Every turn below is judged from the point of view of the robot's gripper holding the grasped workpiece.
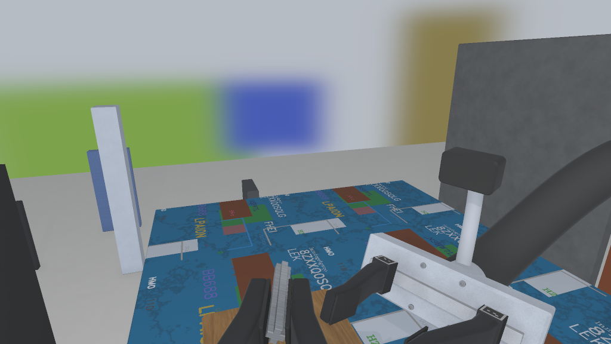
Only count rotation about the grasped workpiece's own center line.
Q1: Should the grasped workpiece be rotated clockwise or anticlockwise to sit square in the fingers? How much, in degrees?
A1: 20 deg anticlockwise
